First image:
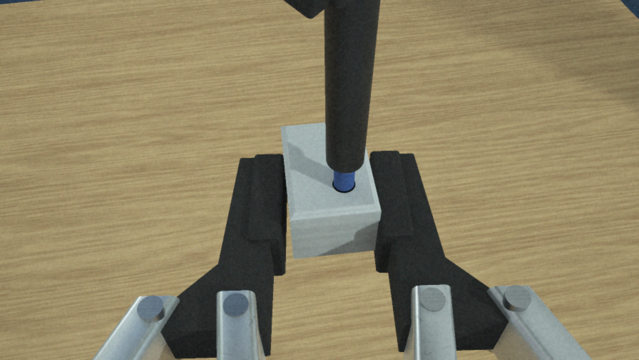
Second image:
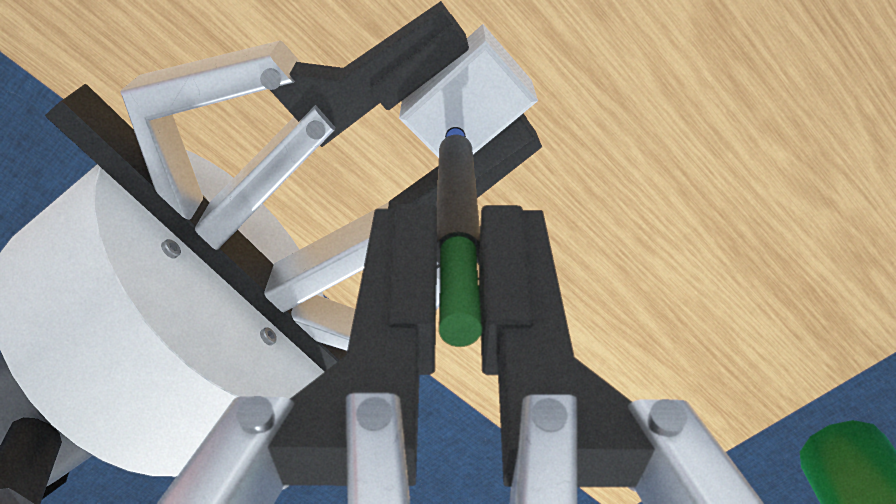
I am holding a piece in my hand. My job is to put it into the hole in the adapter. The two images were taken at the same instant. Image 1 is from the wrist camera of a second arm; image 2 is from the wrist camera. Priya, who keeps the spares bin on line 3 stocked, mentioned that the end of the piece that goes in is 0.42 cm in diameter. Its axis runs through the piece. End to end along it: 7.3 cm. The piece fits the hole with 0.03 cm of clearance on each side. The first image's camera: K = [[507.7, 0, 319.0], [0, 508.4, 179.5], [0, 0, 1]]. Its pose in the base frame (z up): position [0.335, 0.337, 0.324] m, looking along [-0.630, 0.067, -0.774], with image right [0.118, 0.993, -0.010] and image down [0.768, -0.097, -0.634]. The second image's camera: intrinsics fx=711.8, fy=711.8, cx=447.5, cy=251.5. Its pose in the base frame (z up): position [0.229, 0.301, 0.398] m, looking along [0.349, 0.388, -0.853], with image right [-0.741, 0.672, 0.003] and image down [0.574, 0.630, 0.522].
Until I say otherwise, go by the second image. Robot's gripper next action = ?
It's lined up and straight, so push it straight in.
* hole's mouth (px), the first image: [343, 183]
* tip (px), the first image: [343, 183]
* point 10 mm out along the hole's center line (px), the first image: [345, 150]
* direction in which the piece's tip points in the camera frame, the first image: [0.01, 0.63, 0.78]
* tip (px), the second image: [455, 136]
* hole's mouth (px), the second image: [455, 136]
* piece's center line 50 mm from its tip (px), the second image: [458, 249]
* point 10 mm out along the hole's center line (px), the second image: [455, 154]
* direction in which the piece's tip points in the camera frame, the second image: [0.00, -0.52, 0.85]
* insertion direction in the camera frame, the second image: [0.00, -0.52, 0.85]
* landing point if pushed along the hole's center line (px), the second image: [455, 136]
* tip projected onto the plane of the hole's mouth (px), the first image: [343, 183]
